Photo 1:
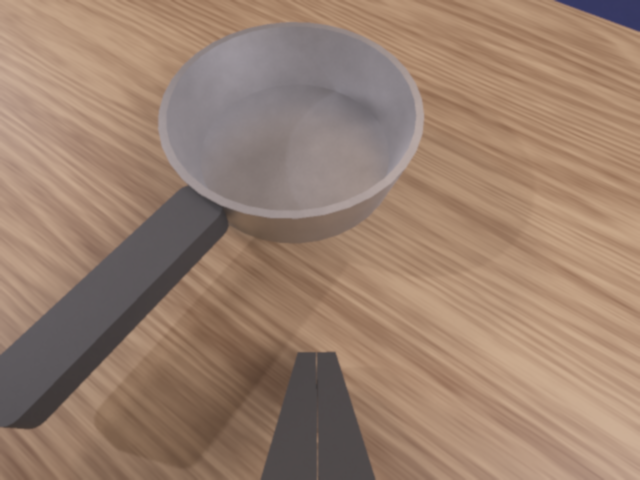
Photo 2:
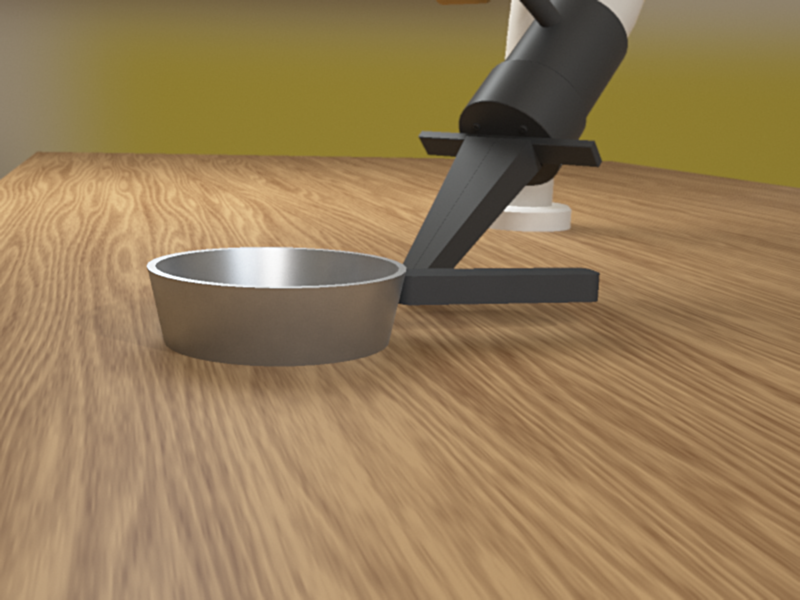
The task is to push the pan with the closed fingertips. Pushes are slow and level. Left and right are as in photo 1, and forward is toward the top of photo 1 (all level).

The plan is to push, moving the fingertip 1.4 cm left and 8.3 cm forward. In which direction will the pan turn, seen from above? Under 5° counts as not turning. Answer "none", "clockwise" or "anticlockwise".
none

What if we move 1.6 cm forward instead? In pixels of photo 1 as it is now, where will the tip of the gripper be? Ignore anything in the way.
[316, 325]

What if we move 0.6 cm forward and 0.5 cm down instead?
[316, 351]

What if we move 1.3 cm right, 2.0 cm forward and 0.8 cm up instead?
[350, 307]

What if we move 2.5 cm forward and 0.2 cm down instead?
[317, 305]

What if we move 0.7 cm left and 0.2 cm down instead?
[298, 365]
